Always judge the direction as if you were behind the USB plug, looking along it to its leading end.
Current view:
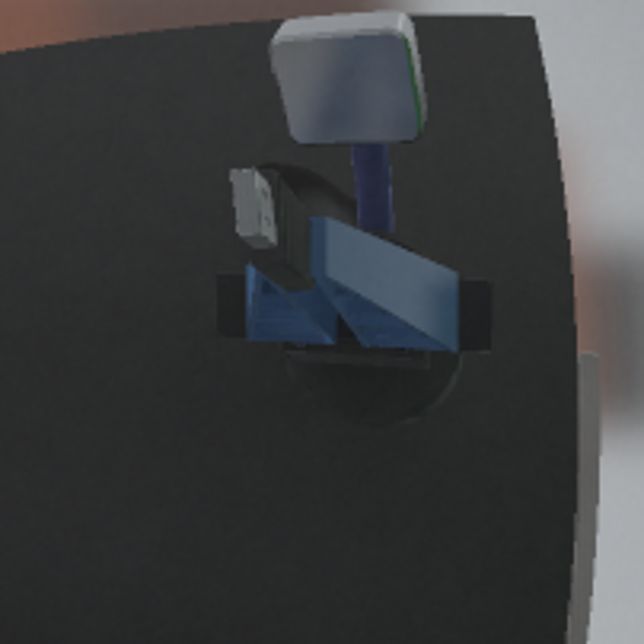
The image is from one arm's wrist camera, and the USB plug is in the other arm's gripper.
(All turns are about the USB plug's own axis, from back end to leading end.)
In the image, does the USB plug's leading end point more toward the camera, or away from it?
toward
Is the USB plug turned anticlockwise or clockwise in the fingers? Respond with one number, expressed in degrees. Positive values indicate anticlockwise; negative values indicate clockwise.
-7
